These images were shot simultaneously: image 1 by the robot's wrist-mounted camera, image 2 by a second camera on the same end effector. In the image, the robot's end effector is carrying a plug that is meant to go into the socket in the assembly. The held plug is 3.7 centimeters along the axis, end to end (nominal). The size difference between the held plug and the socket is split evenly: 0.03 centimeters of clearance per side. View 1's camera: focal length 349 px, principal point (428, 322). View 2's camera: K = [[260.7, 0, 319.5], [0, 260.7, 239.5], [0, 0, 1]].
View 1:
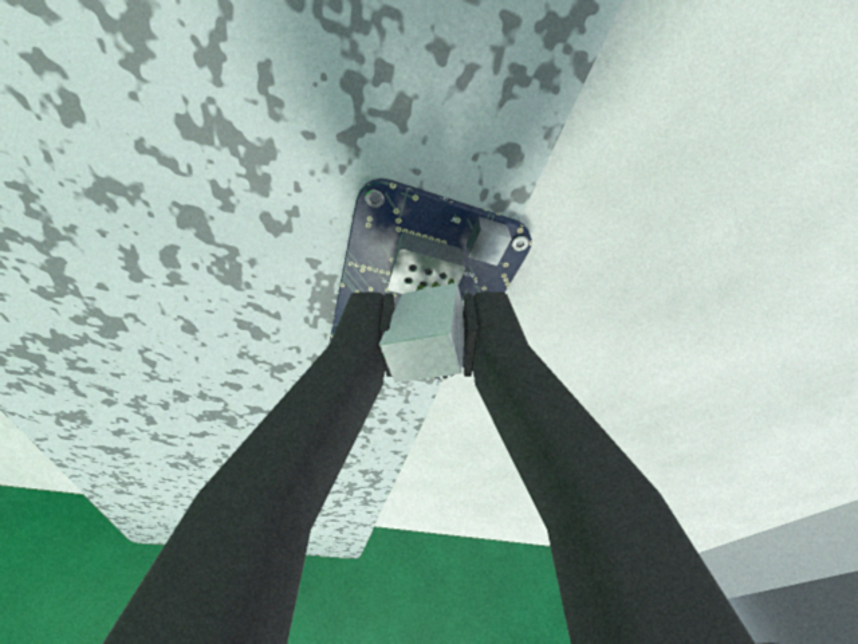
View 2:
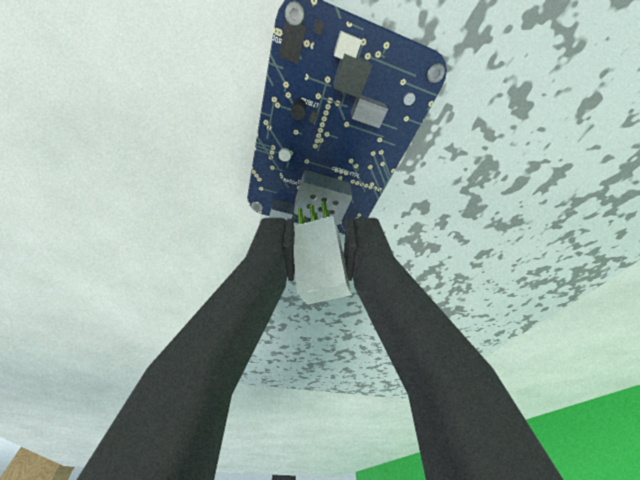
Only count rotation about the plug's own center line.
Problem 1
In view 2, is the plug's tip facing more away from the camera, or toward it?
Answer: Away

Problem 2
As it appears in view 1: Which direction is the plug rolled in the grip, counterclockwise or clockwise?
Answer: Counterclockwise
